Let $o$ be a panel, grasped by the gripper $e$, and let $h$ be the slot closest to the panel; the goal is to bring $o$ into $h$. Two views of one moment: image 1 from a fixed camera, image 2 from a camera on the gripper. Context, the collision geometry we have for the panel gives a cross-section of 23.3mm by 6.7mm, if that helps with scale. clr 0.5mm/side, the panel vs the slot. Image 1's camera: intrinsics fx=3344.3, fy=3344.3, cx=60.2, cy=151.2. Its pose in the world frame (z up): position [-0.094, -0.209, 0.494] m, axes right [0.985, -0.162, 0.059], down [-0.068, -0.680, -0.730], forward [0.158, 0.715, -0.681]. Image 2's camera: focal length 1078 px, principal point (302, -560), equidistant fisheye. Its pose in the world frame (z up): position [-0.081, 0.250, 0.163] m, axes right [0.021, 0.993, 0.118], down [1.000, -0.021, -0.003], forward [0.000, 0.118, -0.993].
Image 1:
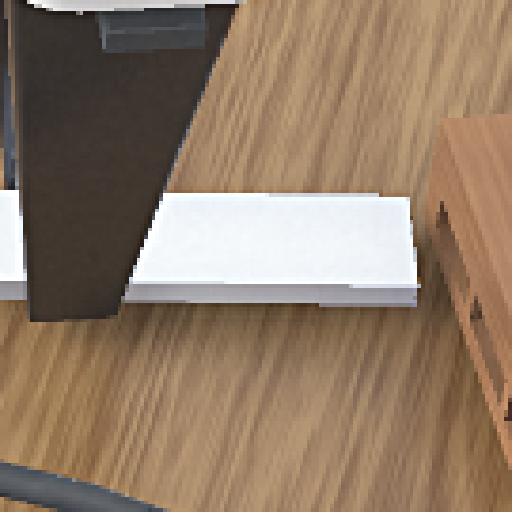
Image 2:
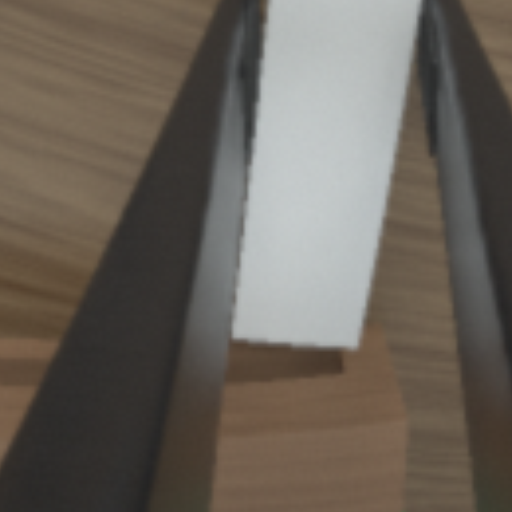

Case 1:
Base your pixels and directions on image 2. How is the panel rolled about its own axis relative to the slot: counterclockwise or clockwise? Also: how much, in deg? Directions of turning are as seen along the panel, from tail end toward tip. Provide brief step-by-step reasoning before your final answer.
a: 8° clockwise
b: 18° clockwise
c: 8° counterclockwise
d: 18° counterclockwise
Across its tip, its midline runs from (232, 326) to (356, 336)
Matched to the slot, that would run from (232, 332) to (355, 331)
So it's rolled about 8° clockwise
=> a
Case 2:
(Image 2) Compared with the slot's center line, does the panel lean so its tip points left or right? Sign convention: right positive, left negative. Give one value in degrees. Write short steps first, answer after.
Tip at (294, 332)
50 mm back along its center line: (323, 141)
If it were straight, that would be at (287, 142)
The difference has a component of 36.6 px right
At about 5.99 px/mm, that's 36.6 / 5.99 = 6.1 mm
Its tail end leans asin(6.1 / 50) = 7° that way, so its tip points left
=> -7
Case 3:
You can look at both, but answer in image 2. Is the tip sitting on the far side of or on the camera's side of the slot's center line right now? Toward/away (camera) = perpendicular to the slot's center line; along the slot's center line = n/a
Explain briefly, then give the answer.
Image 2: tip at (294, 332), slot at (278, 366)
Image 1: tip at (411, 250), slot at (453, 252)
Let g be the gap along the axis, d the offset away from image 2's camera, and s the offset to the right in image 2
s ≈ 3.4 mm
In image 2 it looks 7.0 mm out along the axis: 0.65 g + 0.76 d - 0.01 s = 7.0
In image 1 it looks 8.6 mm out along the axis: 0.96 g + 0.21 d + 0.17 s = 8.6
Solving: g = 7.8 mm, d = 2.6 mm
=> far side
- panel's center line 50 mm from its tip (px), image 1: (172, 247)
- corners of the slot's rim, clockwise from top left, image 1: (441, 198), (470, 280), (465, 307), (436, 225)
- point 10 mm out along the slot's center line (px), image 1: (406, 256)
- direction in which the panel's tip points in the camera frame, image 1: [1.00, 0.02, 0.07]
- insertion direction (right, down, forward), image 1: [0.99, -0.07, 0.16]
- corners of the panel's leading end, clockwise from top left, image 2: (234, 315), (356, 325), (356, 348), (231, 338)
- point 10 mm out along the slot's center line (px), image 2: (276, 335)
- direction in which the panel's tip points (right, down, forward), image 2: [-0.10, 0.99, -0.01]
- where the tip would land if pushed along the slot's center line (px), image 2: (295, 357)
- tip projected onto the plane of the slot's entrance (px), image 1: (447, 248)
